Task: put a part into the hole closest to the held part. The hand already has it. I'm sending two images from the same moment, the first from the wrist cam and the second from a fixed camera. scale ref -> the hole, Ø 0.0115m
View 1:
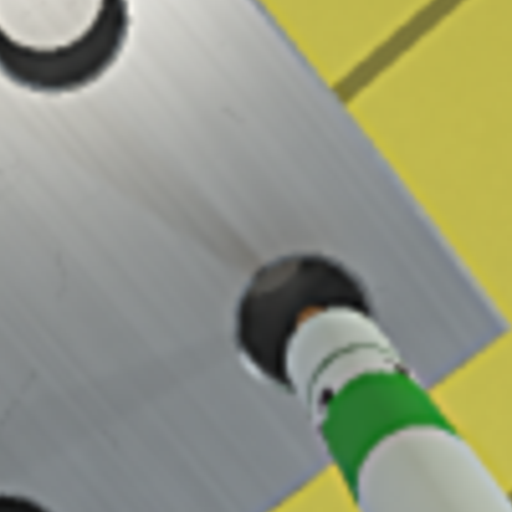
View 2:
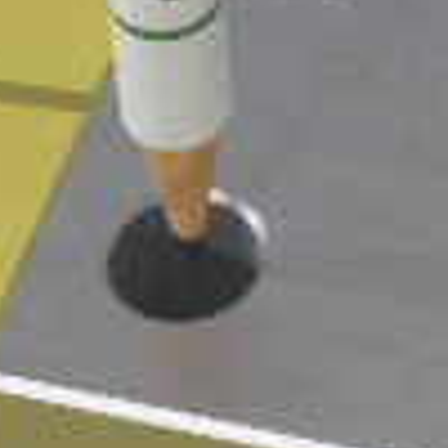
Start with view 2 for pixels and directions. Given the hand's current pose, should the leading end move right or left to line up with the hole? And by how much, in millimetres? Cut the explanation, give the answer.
1 mm left
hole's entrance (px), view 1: (304,324)
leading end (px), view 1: (305,310)
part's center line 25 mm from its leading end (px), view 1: (353,384)
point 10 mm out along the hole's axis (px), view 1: (322,351)
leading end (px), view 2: (193,263)
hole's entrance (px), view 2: (184,254)
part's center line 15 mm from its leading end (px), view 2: (179,129)
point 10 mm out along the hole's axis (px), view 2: (175,165)
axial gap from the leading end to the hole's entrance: 0 mm
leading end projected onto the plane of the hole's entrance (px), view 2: (193,265)
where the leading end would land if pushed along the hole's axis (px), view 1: (305,310)
